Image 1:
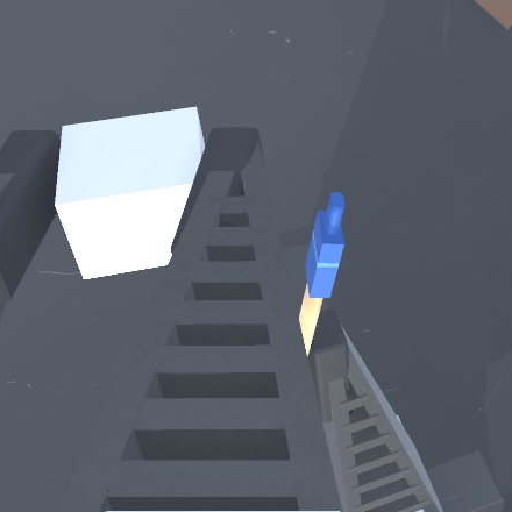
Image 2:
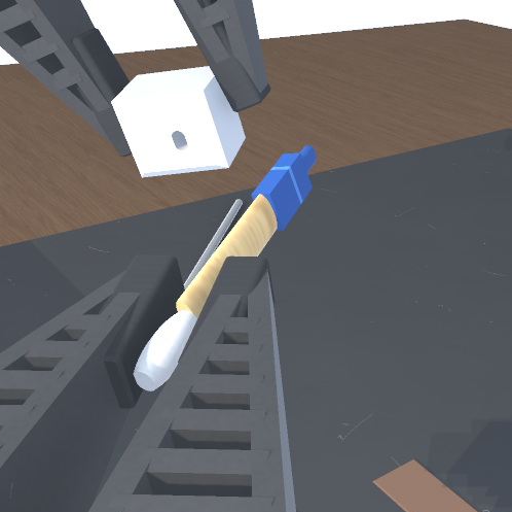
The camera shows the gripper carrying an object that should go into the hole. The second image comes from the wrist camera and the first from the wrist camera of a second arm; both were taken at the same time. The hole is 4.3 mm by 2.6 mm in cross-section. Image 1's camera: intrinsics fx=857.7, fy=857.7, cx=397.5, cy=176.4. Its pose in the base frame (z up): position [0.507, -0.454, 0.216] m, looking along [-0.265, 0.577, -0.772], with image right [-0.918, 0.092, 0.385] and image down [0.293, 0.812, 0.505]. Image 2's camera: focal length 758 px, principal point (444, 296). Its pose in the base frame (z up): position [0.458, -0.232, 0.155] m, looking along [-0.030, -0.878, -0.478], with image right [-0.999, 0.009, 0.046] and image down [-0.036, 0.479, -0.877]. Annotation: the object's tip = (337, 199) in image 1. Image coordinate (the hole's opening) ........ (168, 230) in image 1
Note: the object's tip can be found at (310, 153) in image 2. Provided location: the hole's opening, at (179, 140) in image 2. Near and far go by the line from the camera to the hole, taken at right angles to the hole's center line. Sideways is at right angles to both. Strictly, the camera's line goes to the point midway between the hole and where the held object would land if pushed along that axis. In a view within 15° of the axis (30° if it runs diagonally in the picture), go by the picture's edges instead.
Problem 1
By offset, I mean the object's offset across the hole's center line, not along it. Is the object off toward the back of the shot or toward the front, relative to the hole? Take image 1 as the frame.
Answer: Toward the back
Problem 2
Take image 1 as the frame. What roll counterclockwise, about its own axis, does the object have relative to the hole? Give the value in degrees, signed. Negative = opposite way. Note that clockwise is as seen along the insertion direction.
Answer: 3
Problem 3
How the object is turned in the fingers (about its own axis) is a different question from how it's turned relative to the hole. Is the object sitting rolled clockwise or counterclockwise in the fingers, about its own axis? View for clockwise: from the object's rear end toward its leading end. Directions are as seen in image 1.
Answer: Counterclockwise
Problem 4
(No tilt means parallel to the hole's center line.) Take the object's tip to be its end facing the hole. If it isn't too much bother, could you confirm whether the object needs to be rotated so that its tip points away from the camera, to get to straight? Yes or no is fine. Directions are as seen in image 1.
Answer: Yes
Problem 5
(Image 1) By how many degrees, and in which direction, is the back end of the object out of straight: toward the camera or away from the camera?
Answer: 3°, away from the camera
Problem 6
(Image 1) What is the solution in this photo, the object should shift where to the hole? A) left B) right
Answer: A
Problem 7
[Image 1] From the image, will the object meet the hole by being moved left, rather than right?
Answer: Yes
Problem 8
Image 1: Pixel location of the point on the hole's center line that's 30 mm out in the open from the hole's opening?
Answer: (201, 352)
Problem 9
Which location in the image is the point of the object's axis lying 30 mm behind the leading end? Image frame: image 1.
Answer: (308, 315)
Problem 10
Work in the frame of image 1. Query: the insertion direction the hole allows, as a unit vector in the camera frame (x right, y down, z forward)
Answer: [-0.01, -0.74, -0.67]
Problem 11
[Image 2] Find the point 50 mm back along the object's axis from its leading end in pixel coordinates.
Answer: (182, 329)
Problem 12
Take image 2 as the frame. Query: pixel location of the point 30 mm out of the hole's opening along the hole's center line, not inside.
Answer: (123, 219)
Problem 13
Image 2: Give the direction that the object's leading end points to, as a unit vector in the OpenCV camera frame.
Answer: [0.24, -0.64, 0.73]
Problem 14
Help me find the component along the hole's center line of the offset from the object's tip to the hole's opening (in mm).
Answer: 3 mm
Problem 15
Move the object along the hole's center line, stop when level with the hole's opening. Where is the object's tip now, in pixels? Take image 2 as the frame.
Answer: (313, 145)
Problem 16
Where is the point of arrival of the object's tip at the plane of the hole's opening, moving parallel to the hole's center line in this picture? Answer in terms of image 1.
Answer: (336, 183)
